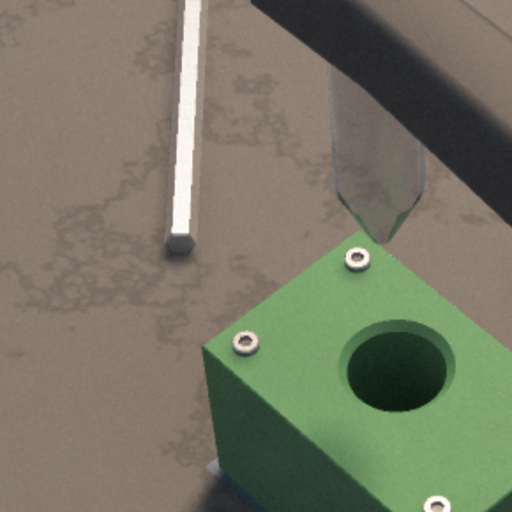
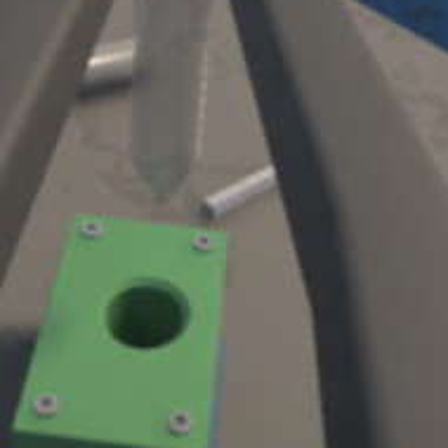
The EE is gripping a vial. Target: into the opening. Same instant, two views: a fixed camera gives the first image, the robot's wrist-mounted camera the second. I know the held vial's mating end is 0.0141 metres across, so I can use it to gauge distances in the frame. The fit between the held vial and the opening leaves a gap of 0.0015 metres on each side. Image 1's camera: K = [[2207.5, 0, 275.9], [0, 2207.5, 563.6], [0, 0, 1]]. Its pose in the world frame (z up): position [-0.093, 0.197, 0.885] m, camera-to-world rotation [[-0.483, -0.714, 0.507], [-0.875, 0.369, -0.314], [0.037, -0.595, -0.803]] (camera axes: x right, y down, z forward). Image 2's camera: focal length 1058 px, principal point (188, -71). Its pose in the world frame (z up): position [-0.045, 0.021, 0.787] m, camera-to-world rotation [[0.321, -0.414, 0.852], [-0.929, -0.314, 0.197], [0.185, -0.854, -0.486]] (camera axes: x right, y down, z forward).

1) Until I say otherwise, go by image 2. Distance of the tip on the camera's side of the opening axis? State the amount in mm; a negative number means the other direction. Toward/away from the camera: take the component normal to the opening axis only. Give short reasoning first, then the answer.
Image 2: tip at (161, 197), opening at (144, 312)
Image 1: tip at (381, 236), opening at (396, 366)
Let g be the gap along the axis, d the offset away from image 2's camera, and s the offset to the right in image 2
s ≈ 2.3 mm
In image 2 it looks 22.2 mm out along the axis: 0.66 g + 0.75 d - 0.01 s = 22.2
In image 1 it looks -1.9 mm across the axis (right is positive): -0.74 d + 0.67 s = -1.9
Solving: g = 28.4 mm, d = 4.6 mm
Final answer: -4.6

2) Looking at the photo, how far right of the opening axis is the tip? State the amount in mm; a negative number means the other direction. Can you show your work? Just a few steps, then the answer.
Tip at (161, 197), opening at (144, 312)
Gap along the axis ≈ 28.4 mm
Pushed straight in, it lands at (155, 295)
Its miss has a component of 10.5 px right
Scale that way ≈ 4.61 px/mm
Offset = 10.5 / 4.61 = 2.3 mm
Final answer: 2.3
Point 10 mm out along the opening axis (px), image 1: (395, 330)
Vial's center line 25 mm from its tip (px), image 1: (378, 128)
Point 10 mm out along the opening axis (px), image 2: (146, 278)
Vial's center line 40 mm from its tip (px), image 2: (170, 37)
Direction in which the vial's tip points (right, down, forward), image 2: [-0.06, 0.87, 0.48]
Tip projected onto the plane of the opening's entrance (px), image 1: (384, 343)
